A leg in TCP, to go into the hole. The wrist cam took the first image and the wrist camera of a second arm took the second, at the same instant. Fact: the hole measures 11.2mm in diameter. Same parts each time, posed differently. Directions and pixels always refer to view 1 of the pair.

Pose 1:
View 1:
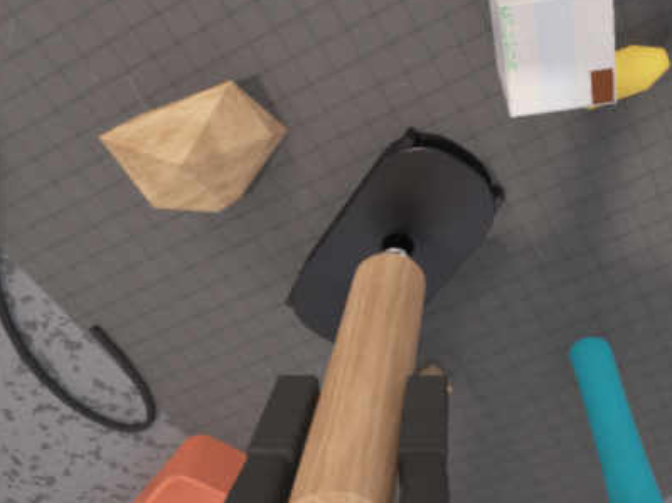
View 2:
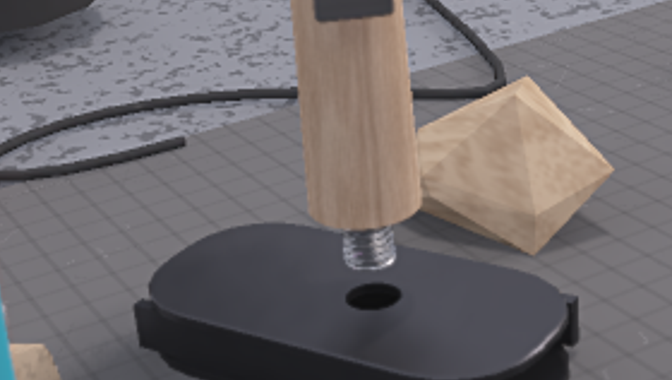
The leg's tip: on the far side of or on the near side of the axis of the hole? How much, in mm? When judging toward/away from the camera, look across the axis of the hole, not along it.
0.0 mm
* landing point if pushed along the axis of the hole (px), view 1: (397, 247)
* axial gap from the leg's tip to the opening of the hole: 7.9 mm

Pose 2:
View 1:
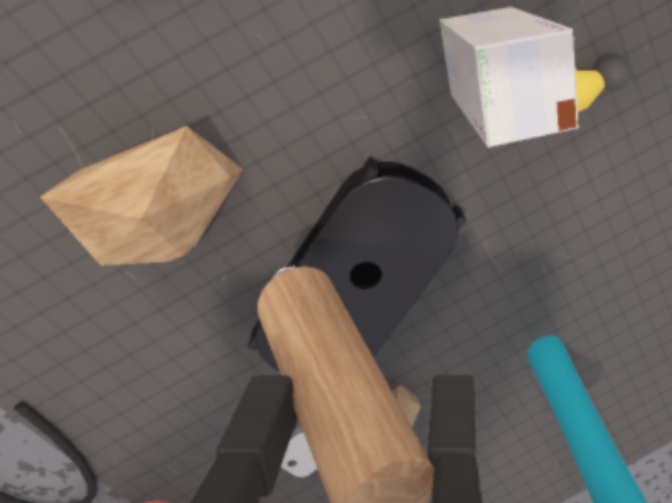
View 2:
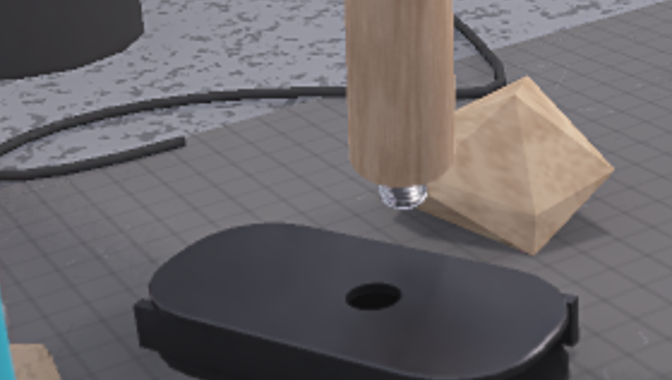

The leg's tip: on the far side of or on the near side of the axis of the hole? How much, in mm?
near side, 5.1 mm
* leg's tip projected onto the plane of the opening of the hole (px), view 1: (290, 262)
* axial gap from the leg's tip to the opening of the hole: 10.2 mm

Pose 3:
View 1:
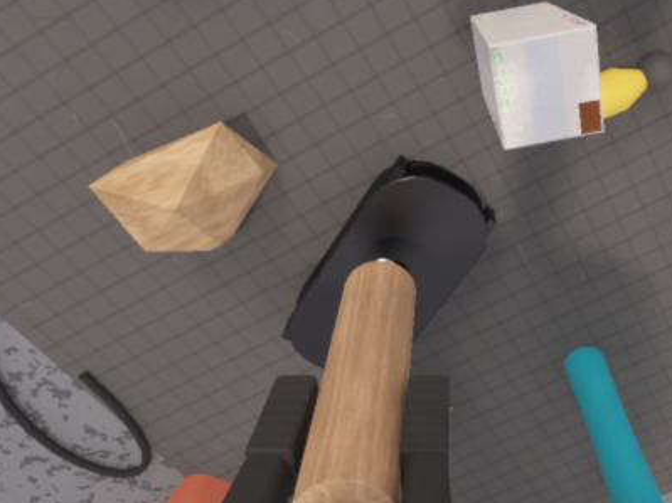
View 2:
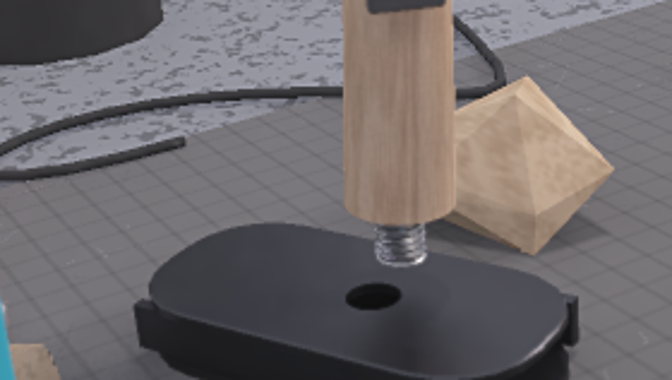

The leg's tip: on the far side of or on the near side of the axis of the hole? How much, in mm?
near side, 5.6 mm
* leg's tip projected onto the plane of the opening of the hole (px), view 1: (385, 259)
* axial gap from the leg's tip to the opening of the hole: 6.7 mm

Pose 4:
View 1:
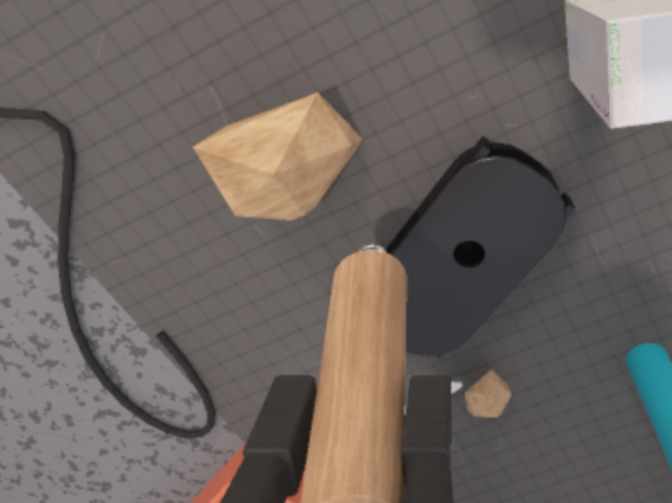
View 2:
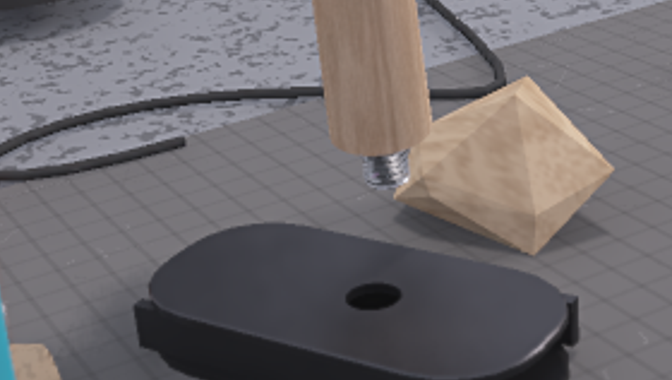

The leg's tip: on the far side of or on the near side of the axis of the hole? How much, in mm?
near side, 1.5 mm
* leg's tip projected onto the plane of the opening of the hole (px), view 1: (377, 239)
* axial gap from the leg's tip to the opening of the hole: 10.8 mm

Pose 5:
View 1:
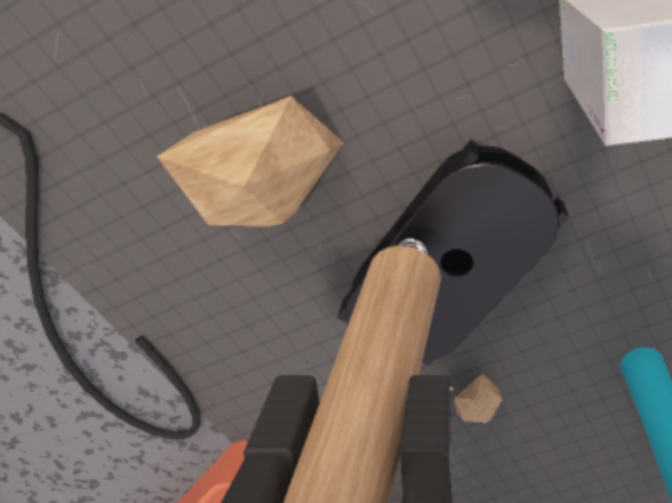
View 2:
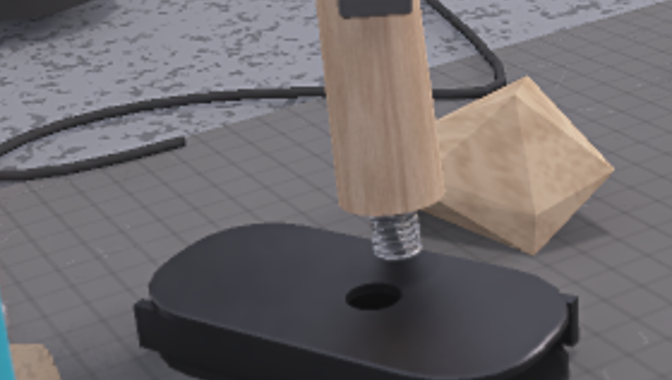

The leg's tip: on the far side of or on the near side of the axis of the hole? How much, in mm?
near side, 4.9 mm
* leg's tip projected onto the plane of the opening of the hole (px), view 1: (412, 247)
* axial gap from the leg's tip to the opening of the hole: 2.0 mm
